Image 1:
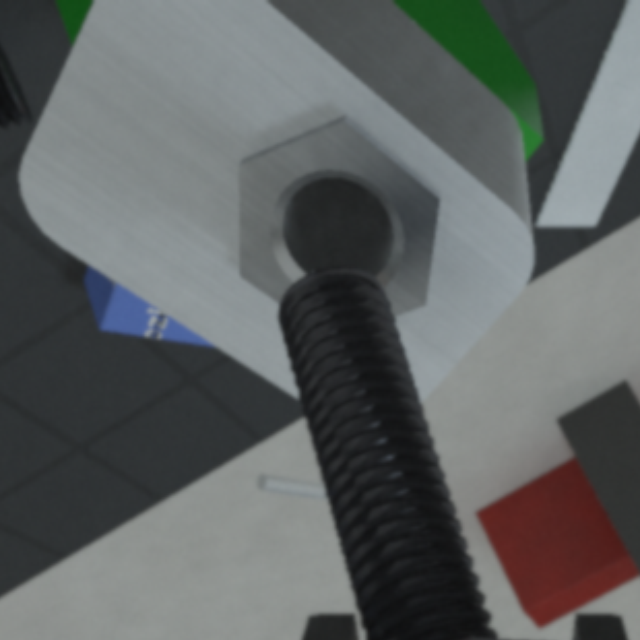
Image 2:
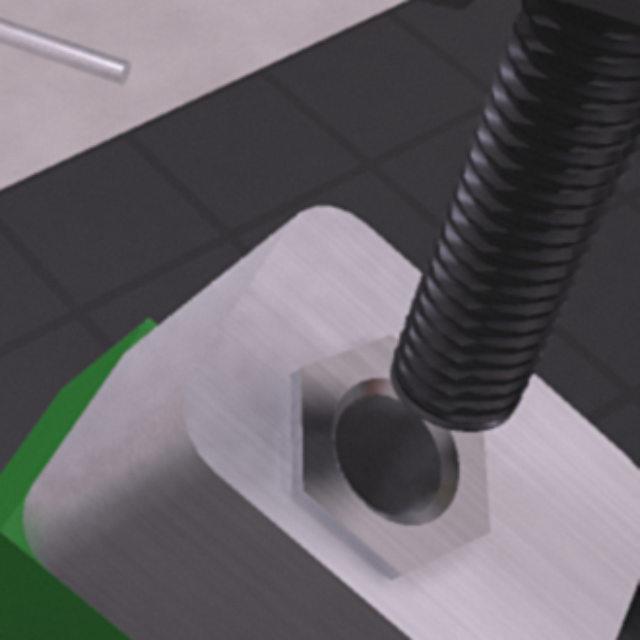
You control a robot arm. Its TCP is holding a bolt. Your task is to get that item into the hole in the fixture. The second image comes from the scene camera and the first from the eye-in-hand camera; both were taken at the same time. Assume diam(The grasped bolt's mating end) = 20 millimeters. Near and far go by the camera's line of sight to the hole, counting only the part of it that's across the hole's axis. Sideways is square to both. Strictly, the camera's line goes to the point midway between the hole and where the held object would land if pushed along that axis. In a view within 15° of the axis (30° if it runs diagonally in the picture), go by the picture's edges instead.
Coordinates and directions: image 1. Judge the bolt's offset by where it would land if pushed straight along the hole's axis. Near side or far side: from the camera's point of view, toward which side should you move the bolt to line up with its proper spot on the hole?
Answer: Near side
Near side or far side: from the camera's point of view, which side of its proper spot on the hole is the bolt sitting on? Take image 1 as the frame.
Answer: Far side
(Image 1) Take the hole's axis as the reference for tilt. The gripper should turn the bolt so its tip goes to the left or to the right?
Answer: So the tip goes to the right.
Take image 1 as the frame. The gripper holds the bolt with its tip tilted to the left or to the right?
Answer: The tip is tilted to the left.
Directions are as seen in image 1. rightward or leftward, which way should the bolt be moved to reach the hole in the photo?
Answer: leftward
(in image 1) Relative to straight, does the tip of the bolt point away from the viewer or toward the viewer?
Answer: toward
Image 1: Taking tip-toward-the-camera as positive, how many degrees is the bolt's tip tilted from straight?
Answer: 17 degrees
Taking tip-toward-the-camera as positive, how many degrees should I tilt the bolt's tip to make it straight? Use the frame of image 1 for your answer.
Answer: -17 degrees
